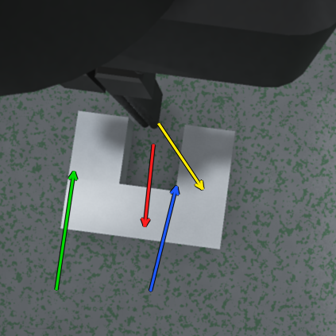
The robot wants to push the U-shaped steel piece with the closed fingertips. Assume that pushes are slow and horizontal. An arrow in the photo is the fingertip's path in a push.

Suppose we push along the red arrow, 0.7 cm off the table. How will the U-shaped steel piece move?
It slides along with almost no turn.

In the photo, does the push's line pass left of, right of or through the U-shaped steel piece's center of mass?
Through it

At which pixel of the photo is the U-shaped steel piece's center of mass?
(149, 186)

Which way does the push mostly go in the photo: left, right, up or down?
down
